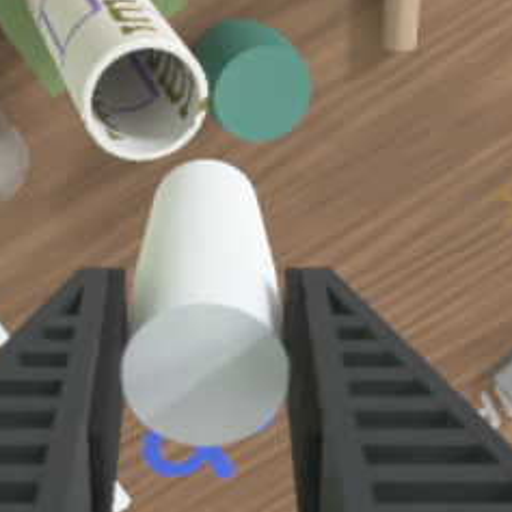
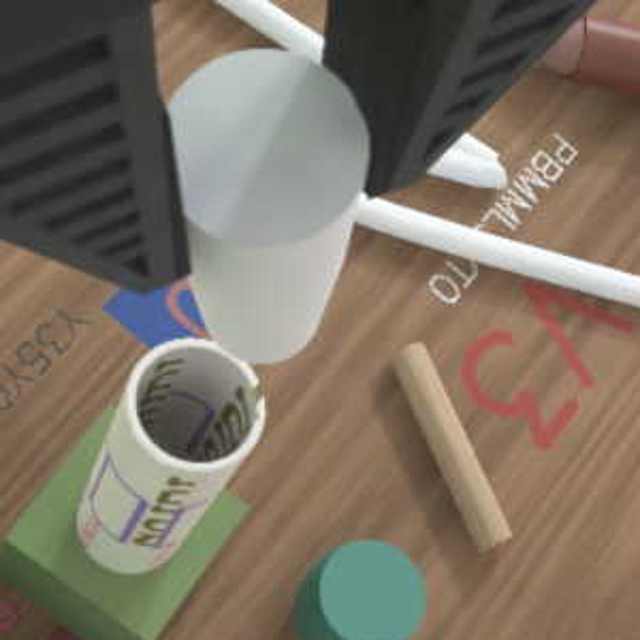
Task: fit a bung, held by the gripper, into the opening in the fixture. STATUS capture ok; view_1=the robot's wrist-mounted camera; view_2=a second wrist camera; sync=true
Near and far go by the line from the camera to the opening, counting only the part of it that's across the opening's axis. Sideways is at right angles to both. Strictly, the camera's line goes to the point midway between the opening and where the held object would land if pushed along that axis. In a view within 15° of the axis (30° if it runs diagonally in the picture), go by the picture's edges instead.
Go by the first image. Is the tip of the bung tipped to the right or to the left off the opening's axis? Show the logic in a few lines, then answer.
Tip at (205, 207)
30 mm back along its center line: (205, 325)
If it were straight, that would be at (274, 321)
The difference has a component of 61.1 px to the left
At about 9.27 px/mm, that's 61.1 / 9.27 = 6.6 mm
Its tail end leans asin(6.6 / 30) = 13° that way, so its tip points to the right
Answer: right
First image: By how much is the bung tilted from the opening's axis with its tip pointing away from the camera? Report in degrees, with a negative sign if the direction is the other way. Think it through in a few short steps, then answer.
Tip at (205, 207)
30 mm back along its center line: (205, 325)
If it were straight, that would be at (274, 321)
The difference has a component of 27.8 px nearer to the camera
At about 7.72 px/mm, that's 27.8 / 7.72 = 3.6 mm
Its tail end leans asin(3.6 / 30) = 7° that way, so its tip points further from the camera
Answer: +7
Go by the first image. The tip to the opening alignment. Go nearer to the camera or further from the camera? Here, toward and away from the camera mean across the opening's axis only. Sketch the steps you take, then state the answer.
The first image: tip at (205, 207), opening at (146, 101)
The second image: tip at (261, 306), opening at (196, 404)
Let g be the gap along the axis, d the offset away from the first image's camera, and s the offset to the right in the first image
s ≈ -0.7 mm
In the first image it looks 15.4 mm out along the axis: 0.4 g + 0.92 d = 15.4
In the second image it looks 12.9 mm out along the axis: 0.38 g - 0.17 d + 0.91 s = 12.9
Solving: g = 36.1 mm, d = 1.0 mm
Answer: nearer
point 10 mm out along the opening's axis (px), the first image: (160, 125)
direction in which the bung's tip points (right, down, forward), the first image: [0.00, -0.44, 0.90]
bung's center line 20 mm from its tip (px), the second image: (262, 240)
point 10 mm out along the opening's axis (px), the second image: (211, 378)
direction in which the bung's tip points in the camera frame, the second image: [0.00, 0.16, 0.99]
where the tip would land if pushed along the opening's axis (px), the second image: (199, 412)
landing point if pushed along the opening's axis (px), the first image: (145, 109)
